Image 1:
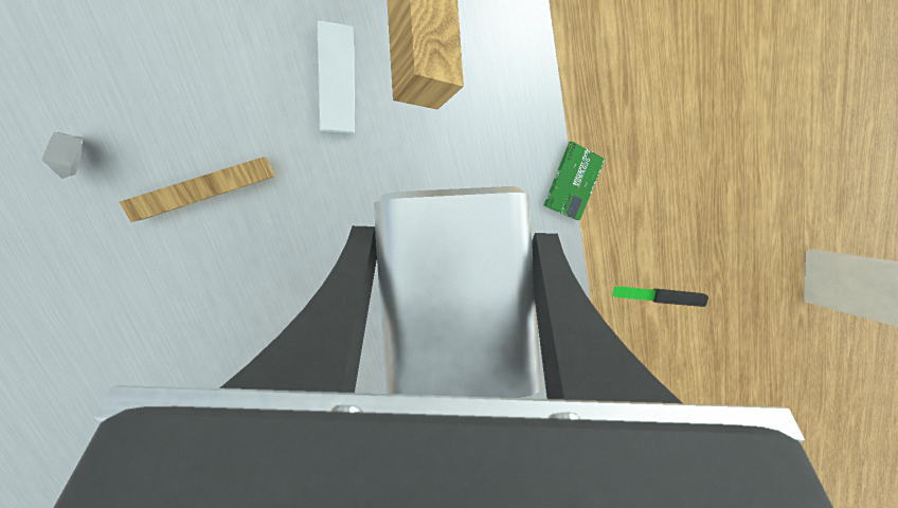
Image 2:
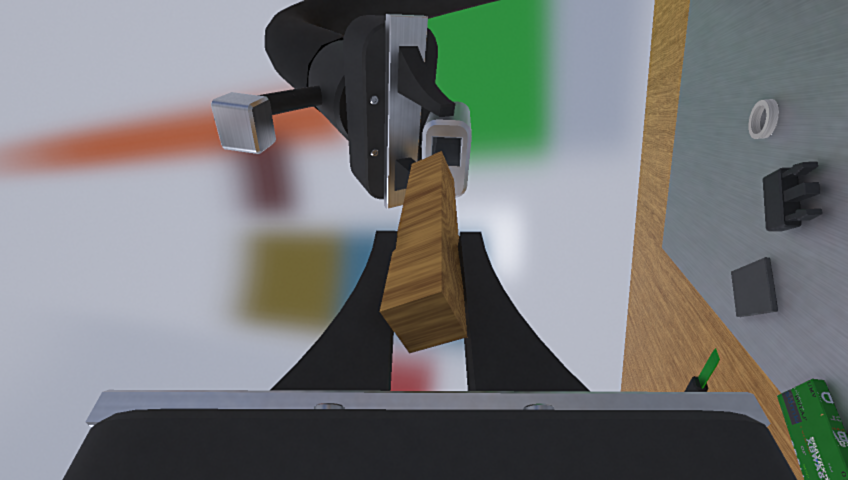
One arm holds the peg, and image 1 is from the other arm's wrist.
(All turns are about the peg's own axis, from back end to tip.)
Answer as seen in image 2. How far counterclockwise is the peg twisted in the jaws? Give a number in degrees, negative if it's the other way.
+25.8

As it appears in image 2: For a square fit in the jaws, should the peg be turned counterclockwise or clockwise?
clockwise

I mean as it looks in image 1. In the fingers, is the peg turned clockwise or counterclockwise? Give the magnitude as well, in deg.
clockwise, 25.8 degrees

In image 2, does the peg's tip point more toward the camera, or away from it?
away

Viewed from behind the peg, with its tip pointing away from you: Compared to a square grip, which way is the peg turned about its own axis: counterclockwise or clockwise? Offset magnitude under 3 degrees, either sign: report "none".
counterclockwise
